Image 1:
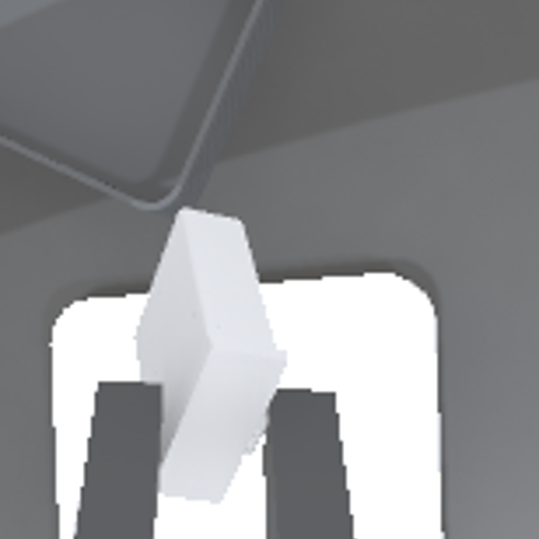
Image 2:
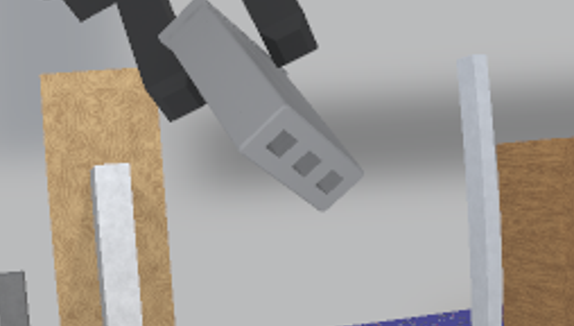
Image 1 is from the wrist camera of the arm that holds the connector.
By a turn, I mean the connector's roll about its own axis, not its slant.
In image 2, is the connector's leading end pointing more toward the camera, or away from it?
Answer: Toward
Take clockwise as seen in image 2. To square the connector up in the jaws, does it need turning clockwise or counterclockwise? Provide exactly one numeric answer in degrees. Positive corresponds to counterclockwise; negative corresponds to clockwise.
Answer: -16
